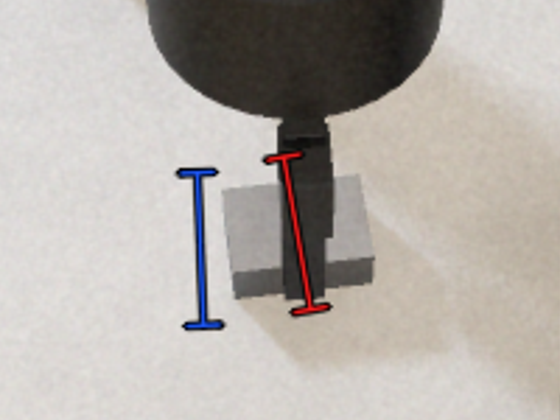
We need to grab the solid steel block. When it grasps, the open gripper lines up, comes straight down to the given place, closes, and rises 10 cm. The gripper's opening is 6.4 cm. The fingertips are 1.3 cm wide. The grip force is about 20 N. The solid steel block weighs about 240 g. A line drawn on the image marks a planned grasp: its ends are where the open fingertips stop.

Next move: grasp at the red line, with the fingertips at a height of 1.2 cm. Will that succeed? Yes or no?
Yes
